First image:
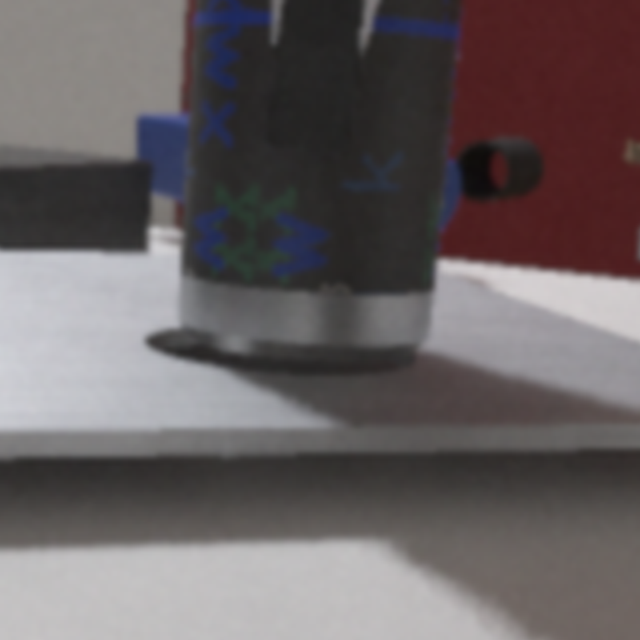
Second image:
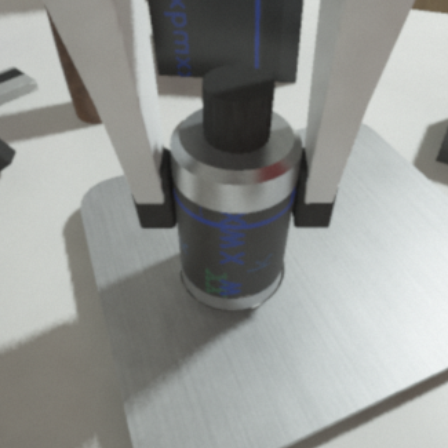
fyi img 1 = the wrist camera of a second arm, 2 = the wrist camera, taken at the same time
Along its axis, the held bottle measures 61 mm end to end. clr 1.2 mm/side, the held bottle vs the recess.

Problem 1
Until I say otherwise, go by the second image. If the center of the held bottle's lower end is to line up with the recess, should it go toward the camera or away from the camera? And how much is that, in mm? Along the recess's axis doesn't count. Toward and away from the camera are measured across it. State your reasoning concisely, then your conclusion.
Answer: The second image: leading end at (231, 270), recess at (232, 265)
The first image: leading end at (301, 344), recess at (280, 348)
Let g be the gap along the axis, d the offset away from the second image's camera, and s the offset to the right in the second image
s ≈ -0.3 mm
In the second image it looks -1.5 mm out along the axis: 0.6 g + 0.8 d = -1.5
In the first image it looks 0.6 mm out along the axis: 0.98 g + 0.18 s = 0.6
Solving: g = 0.7 mm, d = -2.4 mm
So: away, 2.4 mm
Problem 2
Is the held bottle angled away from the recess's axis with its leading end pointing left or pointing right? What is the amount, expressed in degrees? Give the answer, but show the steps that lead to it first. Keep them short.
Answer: Leading end at (231, 270)
50 mm back along its center line: (236, 128)
If it were straight, that would be at (227, 128)
The difference has a component of 9.9 px right
At about 4.73 px/mm, that's 9.9 / 4.73 = 2.1 mm
Its back end leans asin(2.1 / 50) = 2° that way, so its leading end points left
So: left, 2 deg
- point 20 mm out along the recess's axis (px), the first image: (293, 170)
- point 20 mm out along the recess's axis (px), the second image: (231, 219)
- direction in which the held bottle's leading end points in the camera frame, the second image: [-0.04, 0.71, 0.70]
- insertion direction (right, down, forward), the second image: [0.00, 0.71, 0.70]
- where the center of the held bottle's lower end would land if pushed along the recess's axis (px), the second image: (231, 272)
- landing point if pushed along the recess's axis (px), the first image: (301, 349)
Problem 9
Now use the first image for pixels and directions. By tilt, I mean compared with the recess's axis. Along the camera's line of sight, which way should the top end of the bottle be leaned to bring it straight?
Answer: Toward the camera
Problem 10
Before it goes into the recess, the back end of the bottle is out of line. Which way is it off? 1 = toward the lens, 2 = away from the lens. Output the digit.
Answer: 2
